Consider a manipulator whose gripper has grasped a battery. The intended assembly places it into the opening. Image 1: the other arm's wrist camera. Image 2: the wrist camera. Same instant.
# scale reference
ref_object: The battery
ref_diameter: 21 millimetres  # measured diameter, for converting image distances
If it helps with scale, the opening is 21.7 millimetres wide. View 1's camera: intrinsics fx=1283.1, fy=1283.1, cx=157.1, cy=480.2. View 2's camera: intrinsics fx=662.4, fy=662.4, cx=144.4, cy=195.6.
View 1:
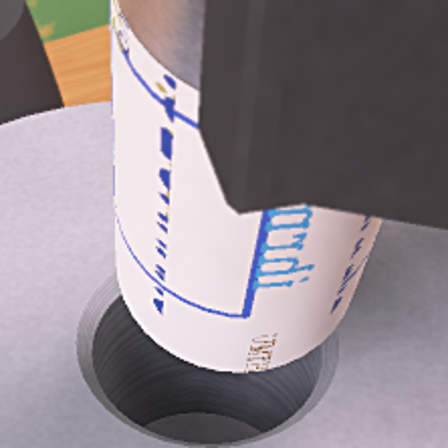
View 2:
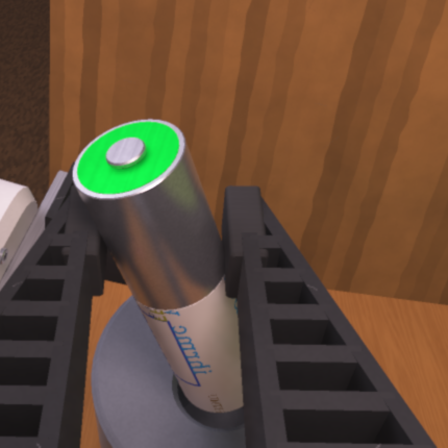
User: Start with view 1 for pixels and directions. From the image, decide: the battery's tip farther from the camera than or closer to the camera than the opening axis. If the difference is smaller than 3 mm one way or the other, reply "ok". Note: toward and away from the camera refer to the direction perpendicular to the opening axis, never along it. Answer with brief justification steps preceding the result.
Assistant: View 1: tip at (236, 261), opening at (207, 340)
View 2: tip at (223, 373), opening at (220, 385)
Let g be the gap along the axis, d the offset away from view 1's camera, and s the offset to the right in view 1
s ≈ 2.1 mm
In view 1 it looks 7.0 mm out along the axis: 0.65 g + 0.76 d - 0.01 s = 7.0
In view 2 it looks 0.4 mm across the axis (right is positive): 0.99 d - 0.16 s = 0.4
Solving: g = 9.9 mm, d = 0.7 mm
Final answer: ok
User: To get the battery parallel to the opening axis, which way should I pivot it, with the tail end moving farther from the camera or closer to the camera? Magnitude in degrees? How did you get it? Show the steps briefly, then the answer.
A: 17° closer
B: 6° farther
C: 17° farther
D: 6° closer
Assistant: Tip at (236, 261)
10 mm back along its center line: (246, 205)
If it were straight, that would be at (243, 174)
The difference has a component of 26.0 px closer to the camera
At about 8.75 px/mm, that's 26.0 / 8.75 = 3.0 mm
Its tail end leans asin(3.0 / 10) = 17° that way, so its tip points farther from the camera
Final answer: C
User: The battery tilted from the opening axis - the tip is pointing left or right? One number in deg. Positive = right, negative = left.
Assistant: -2
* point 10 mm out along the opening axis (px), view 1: (211, 266)
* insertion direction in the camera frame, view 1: [0.00, 0.56, 0.83]
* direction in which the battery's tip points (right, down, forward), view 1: [-0.02, 0.28, 0.96]
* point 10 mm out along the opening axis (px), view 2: (222, 365)
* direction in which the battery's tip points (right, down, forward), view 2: [0.31, 0.71, 0.63]
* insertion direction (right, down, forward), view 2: [0.02, 0.70, 0.71]
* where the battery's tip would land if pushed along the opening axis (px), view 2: (220, 393)
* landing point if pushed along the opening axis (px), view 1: (230, 336)
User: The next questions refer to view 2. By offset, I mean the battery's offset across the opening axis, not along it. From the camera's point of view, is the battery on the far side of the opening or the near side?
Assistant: The near side
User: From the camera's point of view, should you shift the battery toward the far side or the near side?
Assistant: The far side
